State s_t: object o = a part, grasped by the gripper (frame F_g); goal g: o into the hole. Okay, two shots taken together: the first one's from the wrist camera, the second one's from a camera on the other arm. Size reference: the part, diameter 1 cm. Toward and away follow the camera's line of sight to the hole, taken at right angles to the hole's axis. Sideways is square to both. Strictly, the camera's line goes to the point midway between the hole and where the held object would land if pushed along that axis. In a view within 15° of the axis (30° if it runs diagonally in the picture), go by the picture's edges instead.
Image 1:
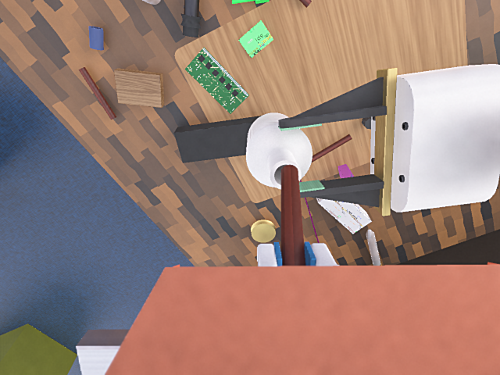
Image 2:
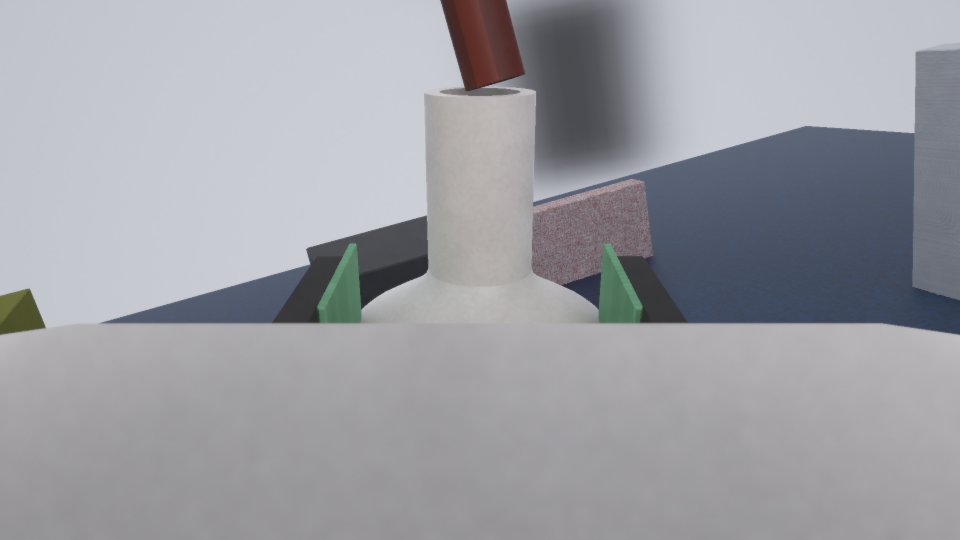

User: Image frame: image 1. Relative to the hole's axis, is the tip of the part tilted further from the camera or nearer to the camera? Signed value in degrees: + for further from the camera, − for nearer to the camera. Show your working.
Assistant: Tip at (289, 171)
50 mm back along its center line: (292, 235)
If it were straight, that would be at (304, 208)
The difference has a component of 24.0 px further from the camera
At about 2.04 px/mm, that's 24.0 / 2.04 = 11.8 mm
Its tail end leans asin(11.8 / 50) = 14° that way, so its tip points nearer to the camera
Answer: -14
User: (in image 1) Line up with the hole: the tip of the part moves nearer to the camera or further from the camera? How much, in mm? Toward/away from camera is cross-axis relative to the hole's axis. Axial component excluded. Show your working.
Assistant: Image 1: tip at (289, 171), hole at (285, 175)
Image 2: tip at (495, 82), hole at (480, 91)
Let g be the gap along the axis, d the offset away from image 1's camera, and s the offset to the right in image 1
s ≈ 3.0 mm
In image 1 it looks -1.2 mm out along the axis: 0.34 g + 0.94 d - 0.02 s = -1.2
In image 2 it looks 1.4 mm out along the axis: 1.0 g - 0.02 d - 0.09 s = 1.4
Solving: g = 1.6 mm, d = -1.8 mm
Answer: 1.8 mm further
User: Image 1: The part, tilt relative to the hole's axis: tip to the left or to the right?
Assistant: Right
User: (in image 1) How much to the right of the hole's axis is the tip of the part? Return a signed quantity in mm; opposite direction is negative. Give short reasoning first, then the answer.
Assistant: Tip at (289, 171), hole at (285, 175)
Gap along the axis ≈ 1.6 mm
Pushed straight in, it lands at (289, 170)
Its miss has a component of 5.1 px to the right
Scale that way ≈ 1.71 px/mm
Offset = 5.1 / 1.71 = 3.0 mm
Answer: +3.0
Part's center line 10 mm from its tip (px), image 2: (478, 19)
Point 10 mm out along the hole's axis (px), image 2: (480, 27)
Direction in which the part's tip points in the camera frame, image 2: [0.27, 0.94, 0.21]
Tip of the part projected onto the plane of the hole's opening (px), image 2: (495, 93)
